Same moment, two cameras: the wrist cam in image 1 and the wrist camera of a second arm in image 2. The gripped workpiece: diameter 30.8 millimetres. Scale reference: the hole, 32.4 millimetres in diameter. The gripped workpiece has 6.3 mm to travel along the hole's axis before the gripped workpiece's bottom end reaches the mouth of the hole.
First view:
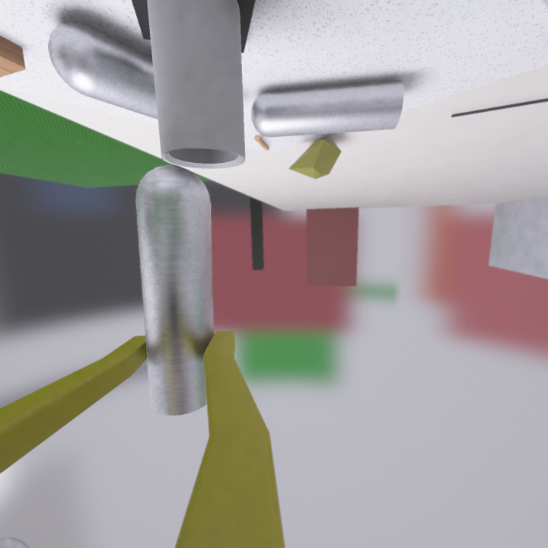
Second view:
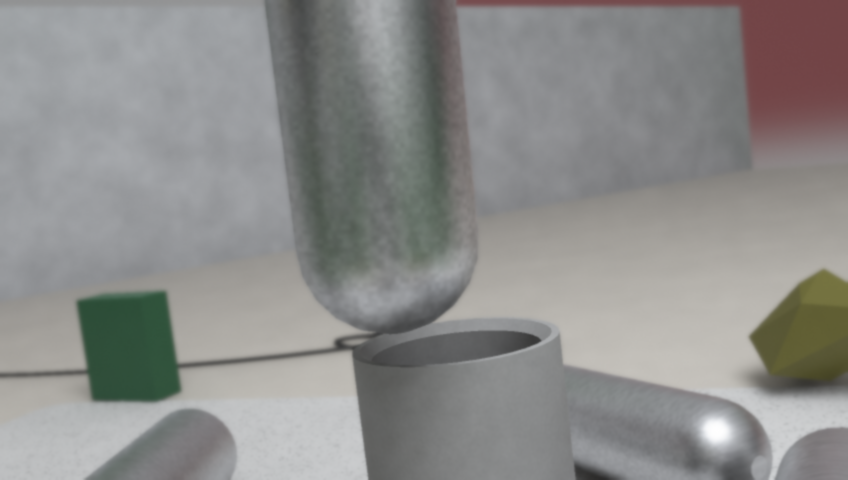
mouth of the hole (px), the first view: [204, 159]
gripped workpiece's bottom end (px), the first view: [173, 166]
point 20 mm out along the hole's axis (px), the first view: [207, 202]
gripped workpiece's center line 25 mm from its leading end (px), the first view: [175, 225]
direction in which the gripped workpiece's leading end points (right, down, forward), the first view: [0.02, -0.99, -0.17]
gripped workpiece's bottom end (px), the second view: [397, 329]
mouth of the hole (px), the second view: [455, 339]
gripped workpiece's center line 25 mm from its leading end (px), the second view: [381, 183]
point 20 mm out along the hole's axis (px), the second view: [442, 234]
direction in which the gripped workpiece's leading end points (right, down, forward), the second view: [0.10, 0.99, 0.14]
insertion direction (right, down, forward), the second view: [0.12, 0.99, 0.10]
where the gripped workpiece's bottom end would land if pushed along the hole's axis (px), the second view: [402, 365]
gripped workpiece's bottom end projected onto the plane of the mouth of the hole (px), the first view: [171, 151]
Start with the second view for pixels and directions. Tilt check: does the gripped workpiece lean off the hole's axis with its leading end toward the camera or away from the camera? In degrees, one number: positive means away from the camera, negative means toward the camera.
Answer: 2
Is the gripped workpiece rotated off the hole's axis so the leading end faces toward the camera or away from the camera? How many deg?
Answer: away, 2 degrees
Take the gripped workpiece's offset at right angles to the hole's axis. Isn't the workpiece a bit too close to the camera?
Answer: Yes
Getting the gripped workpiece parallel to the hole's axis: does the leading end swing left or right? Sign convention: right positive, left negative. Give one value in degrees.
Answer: 1
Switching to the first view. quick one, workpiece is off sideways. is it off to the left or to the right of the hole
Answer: to the left
